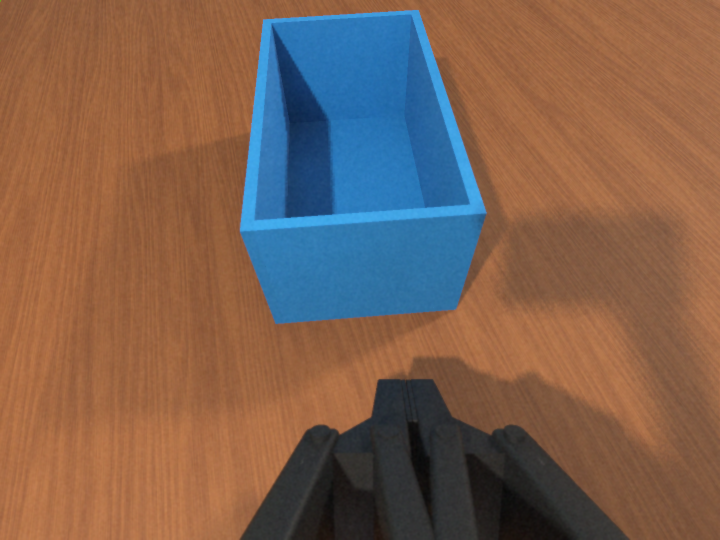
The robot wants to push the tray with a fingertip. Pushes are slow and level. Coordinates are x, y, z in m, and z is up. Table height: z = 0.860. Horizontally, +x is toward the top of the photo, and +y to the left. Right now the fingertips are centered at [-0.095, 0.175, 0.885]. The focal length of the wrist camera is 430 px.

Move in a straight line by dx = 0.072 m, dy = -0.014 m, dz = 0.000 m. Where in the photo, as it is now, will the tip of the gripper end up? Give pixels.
[430, 228]

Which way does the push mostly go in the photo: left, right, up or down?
up

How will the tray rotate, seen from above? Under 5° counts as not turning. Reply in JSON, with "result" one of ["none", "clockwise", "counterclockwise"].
{"result": "counterclockwise"}
